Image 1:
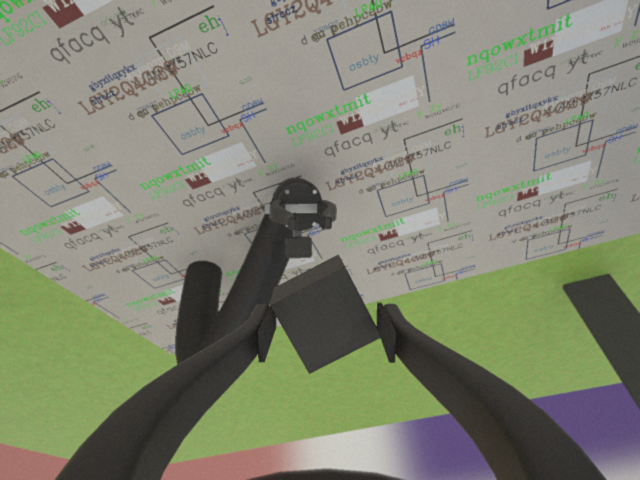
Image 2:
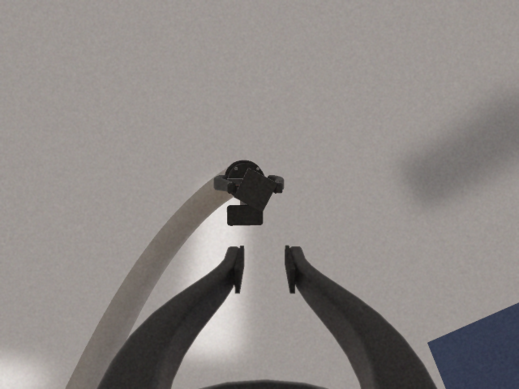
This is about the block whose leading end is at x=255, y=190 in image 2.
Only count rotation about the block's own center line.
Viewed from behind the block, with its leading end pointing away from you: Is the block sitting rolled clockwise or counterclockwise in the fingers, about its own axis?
counterclockwise
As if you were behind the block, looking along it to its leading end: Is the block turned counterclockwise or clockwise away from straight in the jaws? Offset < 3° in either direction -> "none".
counterclockwise
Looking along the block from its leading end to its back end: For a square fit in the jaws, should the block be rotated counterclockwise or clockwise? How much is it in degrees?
27° counterclockwise
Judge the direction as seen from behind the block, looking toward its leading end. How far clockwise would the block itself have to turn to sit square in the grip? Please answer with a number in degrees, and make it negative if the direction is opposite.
27
